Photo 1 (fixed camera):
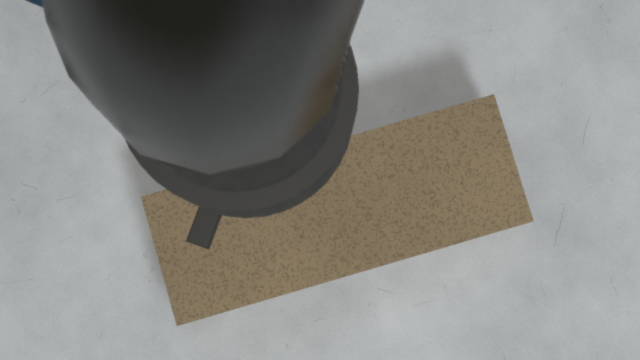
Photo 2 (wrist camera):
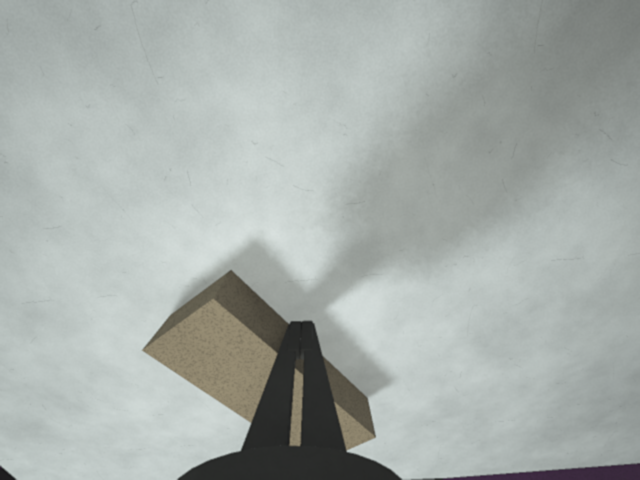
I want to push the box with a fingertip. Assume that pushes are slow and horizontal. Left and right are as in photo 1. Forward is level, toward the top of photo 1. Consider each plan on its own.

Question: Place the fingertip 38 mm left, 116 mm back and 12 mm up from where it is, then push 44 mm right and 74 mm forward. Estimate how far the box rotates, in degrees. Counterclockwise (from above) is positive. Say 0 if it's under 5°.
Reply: -25

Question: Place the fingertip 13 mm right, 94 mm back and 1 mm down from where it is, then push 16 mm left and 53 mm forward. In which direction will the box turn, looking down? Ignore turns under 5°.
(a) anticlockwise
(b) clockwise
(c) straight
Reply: b

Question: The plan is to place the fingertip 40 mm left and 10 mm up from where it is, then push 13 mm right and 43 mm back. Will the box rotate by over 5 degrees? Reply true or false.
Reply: true

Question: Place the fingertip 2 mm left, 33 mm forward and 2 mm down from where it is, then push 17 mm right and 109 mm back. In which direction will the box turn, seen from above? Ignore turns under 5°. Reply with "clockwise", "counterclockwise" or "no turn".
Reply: counterclockwise

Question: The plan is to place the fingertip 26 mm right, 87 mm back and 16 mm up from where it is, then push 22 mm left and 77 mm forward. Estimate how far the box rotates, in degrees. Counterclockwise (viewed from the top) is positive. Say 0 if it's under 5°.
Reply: -41
